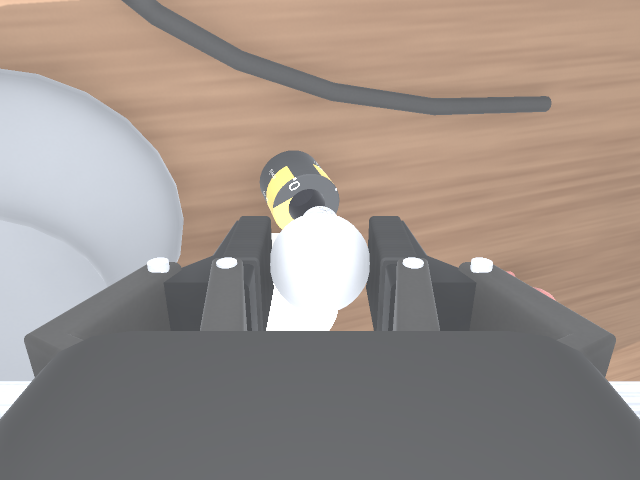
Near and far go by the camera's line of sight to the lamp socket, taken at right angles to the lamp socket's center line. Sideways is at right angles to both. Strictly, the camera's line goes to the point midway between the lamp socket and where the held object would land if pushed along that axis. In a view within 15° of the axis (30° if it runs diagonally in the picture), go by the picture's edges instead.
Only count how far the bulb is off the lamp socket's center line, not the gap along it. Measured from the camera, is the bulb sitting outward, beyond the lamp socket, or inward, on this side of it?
Inward
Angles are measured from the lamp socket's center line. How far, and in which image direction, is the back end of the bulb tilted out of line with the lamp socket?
11° to the left
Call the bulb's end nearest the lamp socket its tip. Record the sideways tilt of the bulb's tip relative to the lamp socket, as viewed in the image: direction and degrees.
Right, 11°
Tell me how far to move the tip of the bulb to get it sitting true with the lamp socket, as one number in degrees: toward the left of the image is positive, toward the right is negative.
11°
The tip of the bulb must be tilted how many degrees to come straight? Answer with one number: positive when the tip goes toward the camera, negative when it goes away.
+17°
